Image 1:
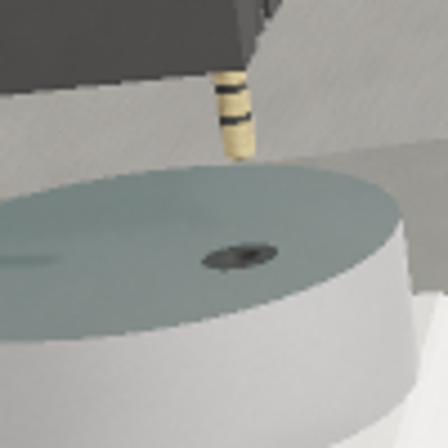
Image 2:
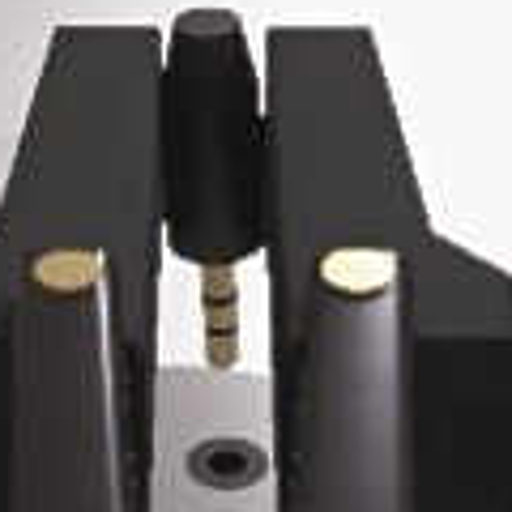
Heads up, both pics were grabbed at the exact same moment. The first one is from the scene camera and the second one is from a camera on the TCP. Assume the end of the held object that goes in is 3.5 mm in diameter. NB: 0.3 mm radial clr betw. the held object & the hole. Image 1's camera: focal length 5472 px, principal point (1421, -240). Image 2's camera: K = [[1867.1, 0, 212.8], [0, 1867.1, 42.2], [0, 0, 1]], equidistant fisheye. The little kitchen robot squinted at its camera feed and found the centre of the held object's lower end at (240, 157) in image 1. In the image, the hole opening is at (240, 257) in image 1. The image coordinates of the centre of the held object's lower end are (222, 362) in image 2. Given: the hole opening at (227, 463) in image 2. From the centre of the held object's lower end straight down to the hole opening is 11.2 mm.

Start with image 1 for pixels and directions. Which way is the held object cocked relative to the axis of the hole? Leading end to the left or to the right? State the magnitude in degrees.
0°
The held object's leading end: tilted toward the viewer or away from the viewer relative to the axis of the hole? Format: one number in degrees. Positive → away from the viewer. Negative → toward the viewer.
-2
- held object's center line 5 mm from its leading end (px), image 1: (234, 114)
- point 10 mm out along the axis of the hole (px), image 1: (228, 171)
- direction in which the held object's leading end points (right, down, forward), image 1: [0.09, 0.97, 0.21]
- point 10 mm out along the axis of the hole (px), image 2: (227, 381)
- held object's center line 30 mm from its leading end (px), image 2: (209, 84)
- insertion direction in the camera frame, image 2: [0.00, 0.90, 0.44]
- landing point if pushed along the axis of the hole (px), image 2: (222, 454)
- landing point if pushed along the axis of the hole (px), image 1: (254, 254)
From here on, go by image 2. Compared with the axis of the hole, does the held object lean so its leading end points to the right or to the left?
right
